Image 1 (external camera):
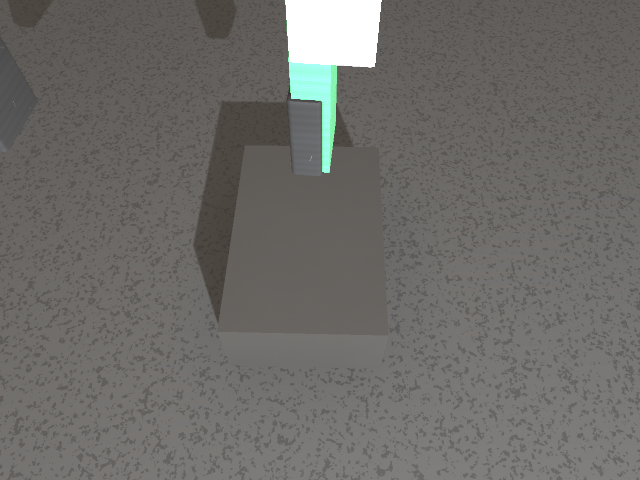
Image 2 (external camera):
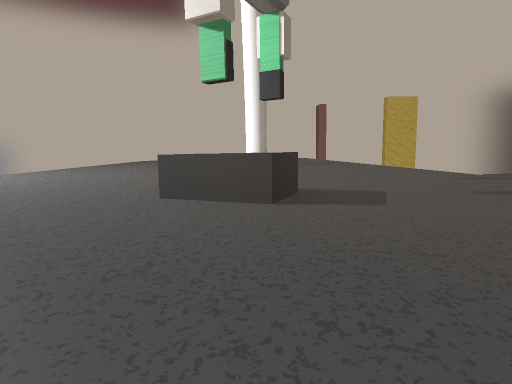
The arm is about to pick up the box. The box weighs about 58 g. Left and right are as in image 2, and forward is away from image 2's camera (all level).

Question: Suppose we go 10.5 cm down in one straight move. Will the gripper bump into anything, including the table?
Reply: Yes.
